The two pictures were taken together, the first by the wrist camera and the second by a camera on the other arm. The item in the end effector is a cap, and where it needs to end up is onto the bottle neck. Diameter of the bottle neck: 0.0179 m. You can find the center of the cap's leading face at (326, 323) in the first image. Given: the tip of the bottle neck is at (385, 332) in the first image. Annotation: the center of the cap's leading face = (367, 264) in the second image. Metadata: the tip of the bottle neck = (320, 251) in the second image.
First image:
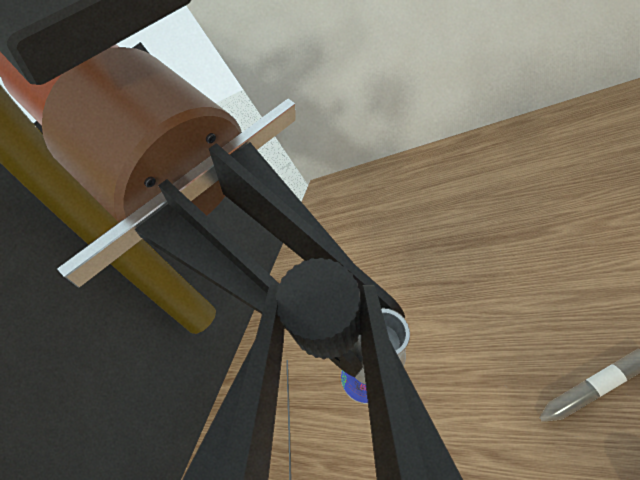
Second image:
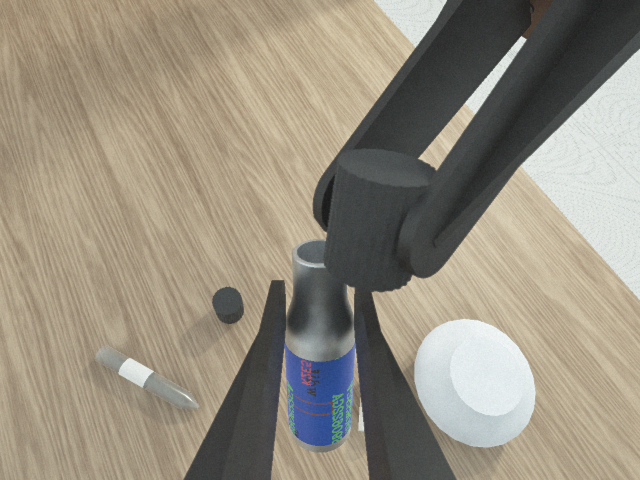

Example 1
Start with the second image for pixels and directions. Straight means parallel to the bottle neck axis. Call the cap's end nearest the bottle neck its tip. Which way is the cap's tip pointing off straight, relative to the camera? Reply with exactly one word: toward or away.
away
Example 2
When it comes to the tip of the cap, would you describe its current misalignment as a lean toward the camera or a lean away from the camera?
Away
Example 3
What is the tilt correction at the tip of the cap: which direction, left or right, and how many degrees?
Right, 7°
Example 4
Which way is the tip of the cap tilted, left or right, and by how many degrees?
Left, 7 degrees
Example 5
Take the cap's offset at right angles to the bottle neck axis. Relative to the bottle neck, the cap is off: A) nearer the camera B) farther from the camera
A
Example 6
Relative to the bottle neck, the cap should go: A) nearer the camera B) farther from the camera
B
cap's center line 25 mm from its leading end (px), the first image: (318, 301)
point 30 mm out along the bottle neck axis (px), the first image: (398, 301)
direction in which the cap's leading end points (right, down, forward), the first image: [0.11, 0.44, 0.89]
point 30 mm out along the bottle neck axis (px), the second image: (320, 158)
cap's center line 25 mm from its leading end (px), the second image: (385, 180)
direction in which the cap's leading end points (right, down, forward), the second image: [-0.12, 0.86, 0.50]
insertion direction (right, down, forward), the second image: [0.00, 0.88, 0.47]
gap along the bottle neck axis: 5.3 mm
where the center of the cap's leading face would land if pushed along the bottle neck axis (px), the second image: (366, 280)
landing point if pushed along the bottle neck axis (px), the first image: (326, 328)
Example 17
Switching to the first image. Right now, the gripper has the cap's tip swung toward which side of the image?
Right
